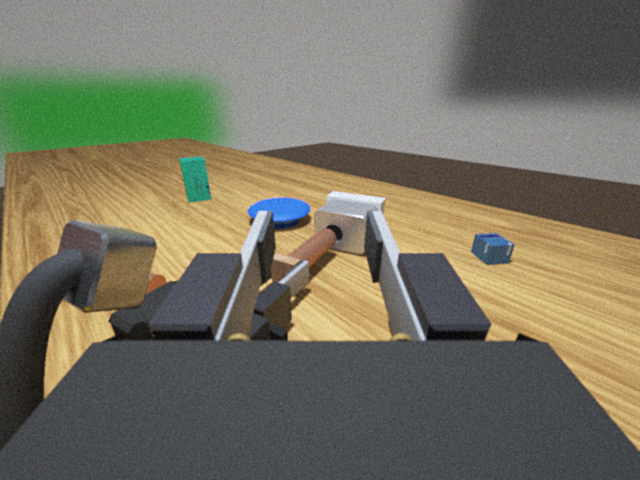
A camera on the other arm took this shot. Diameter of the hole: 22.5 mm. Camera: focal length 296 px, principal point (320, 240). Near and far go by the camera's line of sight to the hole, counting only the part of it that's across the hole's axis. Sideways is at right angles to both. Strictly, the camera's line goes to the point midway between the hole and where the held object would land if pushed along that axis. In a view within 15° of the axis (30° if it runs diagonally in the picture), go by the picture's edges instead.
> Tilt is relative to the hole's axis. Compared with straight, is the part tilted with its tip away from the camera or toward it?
It's tilted with its tip toward the camera.
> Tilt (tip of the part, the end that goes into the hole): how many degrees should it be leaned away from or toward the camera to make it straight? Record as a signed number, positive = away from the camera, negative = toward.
2°
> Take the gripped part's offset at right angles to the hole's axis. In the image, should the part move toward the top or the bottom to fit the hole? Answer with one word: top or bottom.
bottom
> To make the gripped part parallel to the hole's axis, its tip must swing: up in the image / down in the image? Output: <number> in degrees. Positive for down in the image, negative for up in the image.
-3
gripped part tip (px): (327, 237)
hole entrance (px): (333, 233)
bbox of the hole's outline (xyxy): [324, 224, 342, 242]
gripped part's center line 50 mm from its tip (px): (303, 256)
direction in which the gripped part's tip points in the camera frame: [0.48, -0.38, 0.79]
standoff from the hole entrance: 11.3 mm
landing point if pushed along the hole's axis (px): (331, 233)
